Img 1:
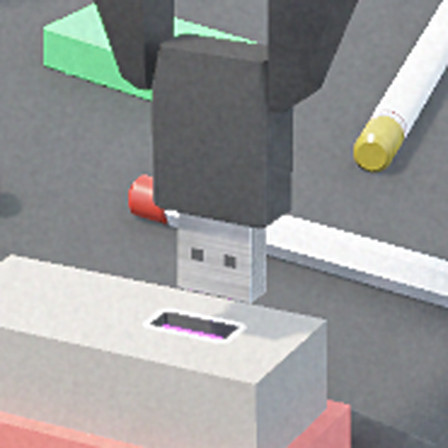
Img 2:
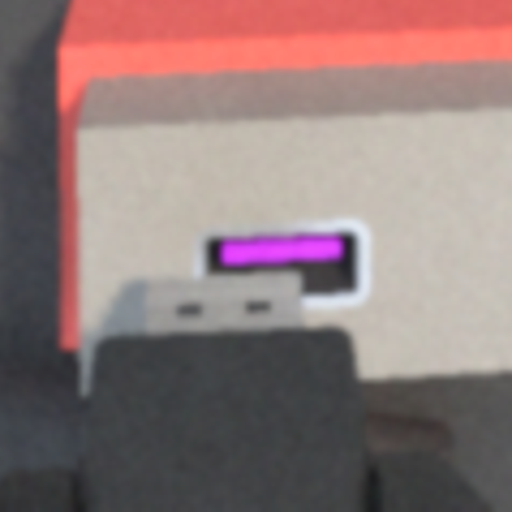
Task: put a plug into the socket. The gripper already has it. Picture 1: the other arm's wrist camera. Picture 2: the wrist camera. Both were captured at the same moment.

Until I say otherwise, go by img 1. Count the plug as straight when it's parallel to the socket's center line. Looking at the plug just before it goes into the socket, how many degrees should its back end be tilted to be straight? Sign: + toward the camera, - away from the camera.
+2°
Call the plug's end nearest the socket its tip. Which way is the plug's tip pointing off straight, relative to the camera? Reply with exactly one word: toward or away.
toward
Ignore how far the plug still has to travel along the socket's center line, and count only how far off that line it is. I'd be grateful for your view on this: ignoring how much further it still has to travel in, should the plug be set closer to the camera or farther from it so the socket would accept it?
farther
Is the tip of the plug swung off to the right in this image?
No.
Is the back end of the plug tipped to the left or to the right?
right
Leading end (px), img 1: (221, 290)
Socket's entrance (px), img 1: (194, 325)
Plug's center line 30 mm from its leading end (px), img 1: (222, 81)
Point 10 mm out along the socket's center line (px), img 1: (191, 261)
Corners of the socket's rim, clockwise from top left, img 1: (146, 325), (165, 310), (241, 326), (223, 341)
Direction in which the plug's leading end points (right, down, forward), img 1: [0.04, 0.83, 0.56]
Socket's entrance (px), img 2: (282, 266)
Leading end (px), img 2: (223, 302)
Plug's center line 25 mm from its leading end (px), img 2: (225, 485)
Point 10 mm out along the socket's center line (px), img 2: (287, 318)
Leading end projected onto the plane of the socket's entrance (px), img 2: (222, 268)
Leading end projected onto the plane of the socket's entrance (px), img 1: (223, 332)
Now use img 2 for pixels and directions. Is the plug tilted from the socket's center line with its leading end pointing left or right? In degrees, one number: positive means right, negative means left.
1
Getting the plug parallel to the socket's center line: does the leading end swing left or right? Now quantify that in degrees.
Left, 1°
